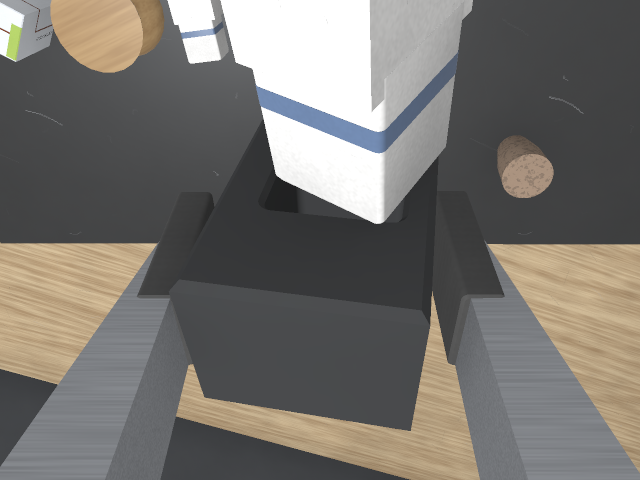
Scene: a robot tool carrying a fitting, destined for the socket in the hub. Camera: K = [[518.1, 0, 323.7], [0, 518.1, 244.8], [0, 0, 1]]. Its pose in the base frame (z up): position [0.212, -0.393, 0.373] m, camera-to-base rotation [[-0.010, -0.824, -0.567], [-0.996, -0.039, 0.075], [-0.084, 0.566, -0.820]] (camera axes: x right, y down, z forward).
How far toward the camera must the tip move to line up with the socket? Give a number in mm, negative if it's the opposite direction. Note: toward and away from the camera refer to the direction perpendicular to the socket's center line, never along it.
-1
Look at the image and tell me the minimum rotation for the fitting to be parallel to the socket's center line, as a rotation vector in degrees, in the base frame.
[0, 9, -3]
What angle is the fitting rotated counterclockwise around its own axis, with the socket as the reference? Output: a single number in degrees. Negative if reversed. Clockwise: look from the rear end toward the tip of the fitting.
-26
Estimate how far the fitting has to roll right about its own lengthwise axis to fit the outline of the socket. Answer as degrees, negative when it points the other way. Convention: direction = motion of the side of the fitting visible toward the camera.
26
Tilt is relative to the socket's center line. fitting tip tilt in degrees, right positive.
3
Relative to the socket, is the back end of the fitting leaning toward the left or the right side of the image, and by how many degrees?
Toward the left side, 3 degrees
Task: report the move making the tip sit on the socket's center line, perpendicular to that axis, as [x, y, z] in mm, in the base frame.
[0.1, 3.7, -0.4]
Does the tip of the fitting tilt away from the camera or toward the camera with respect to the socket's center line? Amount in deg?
9° away
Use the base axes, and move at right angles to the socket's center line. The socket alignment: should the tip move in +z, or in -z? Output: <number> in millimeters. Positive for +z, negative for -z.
0
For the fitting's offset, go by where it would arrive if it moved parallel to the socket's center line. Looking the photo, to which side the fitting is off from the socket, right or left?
Right
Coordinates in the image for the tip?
(361, 163)
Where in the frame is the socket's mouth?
(341, 171)
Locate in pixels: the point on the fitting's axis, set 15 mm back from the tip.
(358, 95)
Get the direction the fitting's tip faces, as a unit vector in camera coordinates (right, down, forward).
[0.09, 0.61, 0.78]
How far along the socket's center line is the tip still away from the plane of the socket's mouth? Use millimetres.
2 mm
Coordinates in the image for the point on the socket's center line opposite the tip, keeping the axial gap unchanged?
(341, 161)
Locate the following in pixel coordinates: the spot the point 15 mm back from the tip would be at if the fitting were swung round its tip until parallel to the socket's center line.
(363, 87)
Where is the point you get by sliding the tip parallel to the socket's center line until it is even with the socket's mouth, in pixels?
(360, 173)
